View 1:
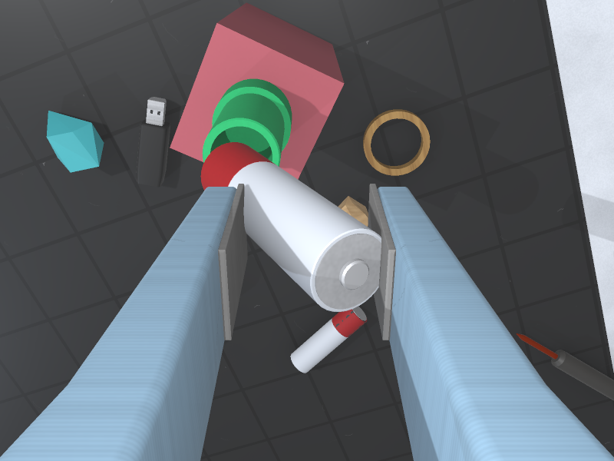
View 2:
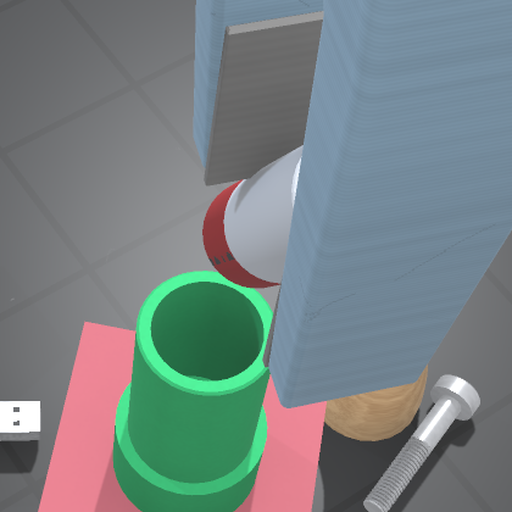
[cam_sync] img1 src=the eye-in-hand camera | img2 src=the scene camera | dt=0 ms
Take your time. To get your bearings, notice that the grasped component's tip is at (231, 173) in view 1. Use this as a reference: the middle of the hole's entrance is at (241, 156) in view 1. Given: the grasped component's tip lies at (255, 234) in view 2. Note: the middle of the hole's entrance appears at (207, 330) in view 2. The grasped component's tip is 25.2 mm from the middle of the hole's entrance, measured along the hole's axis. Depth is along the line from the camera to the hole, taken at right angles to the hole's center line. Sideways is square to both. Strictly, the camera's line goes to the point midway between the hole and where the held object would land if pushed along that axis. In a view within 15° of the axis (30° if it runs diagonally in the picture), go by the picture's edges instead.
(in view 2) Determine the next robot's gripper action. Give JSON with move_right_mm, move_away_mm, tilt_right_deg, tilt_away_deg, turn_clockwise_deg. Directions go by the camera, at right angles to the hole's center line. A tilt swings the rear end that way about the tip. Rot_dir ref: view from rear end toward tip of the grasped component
{"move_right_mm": -4.1, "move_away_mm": -1.3, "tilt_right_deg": -11, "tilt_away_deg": 27, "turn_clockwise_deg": 0}
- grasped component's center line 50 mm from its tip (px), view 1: (352, 272)
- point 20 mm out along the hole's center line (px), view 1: (232, 183)
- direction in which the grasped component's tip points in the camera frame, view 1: [-0.48, -0.38, 0.79]
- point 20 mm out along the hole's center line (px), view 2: (219, 257)
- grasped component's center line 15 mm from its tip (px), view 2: (281, 224)
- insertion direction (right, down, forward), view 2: [-0.04, 0.54, 0.84]
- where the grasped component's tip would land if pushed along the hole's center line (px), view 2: (236, 327)
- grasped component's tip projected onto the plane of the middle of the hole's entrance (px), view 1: (242, 141)
